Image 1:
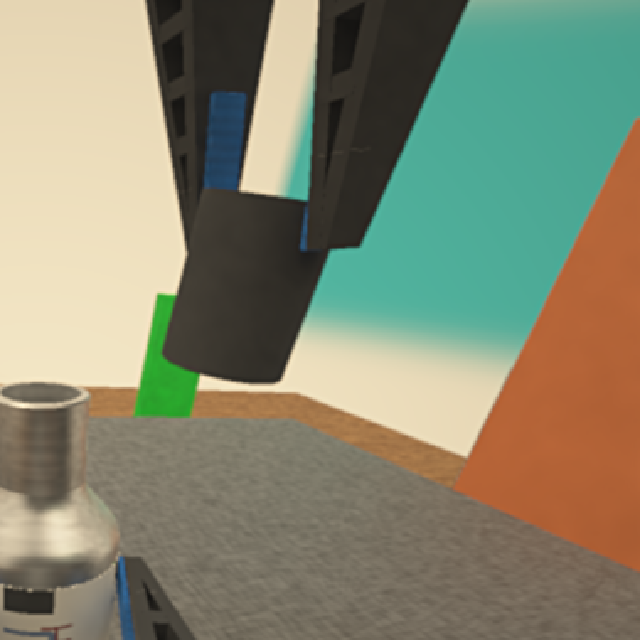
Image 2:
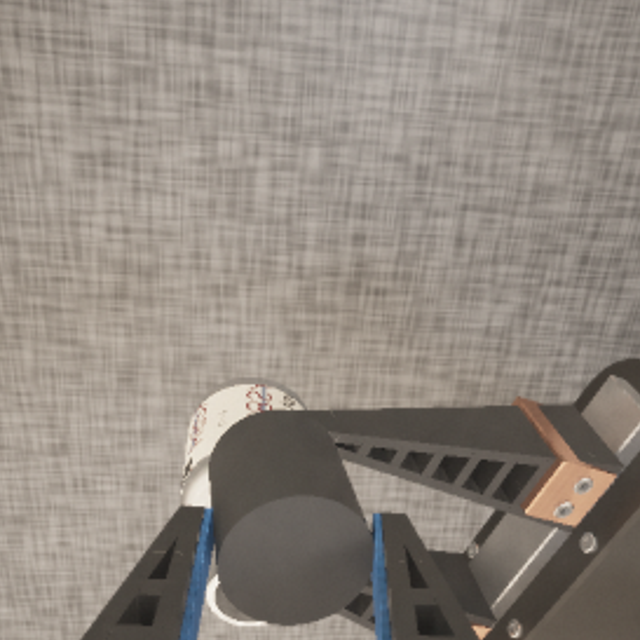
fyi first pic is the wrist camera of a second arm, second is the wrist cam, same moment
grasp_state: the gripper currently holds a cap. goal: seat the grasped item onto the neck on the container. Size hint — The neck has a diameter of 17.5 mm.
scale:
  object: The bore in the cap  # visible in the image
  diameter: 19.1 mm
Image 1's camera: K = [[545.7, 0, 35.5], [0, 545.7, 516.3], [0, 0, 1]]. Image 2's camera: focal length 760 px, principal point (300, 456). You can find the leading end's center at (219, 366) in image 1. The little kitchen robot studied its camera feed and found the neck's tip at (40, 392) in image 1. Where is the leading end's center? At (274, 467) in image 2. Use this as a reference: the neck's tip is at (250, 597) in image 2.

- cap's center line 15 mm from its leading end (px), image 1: (247, 279)
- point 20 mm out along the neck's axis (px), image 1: (42, 267)
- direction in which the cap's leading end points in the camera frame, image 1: [-0.14, 0.85, 0.50]
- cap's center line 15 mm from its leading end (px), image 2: (285, 516)
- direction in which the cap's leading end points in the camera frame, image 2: [-0.15, -0.48, 0.86]
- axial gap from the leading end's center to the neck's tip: 3 mm
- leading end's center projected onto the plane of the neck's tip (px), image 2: (273, 456)
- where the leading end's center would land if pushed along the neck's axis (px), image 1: (216, 384)
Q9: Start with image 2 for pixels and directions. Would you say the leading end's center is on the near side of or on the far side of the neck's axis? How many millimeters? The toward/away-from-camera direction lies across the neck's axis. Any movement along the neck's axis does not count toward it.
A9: 34 mm to the near side
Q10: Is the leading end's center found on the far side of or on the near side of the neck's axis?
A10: near side
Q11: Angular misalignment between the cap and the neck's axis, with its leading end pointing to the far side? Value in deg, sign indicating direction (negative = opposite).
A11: 6
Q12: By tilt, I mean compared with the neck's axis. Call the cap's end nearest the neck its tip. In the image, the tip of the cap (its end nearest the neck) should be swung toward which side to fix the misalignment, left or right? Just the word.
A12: right
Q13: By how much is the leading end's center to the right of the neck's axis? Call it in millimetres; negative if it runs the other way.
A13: 5
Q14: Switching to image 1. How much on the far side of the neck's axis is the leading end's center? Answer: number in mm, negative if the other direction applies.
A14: 14
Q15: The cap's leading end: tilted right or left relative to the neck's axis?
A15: left
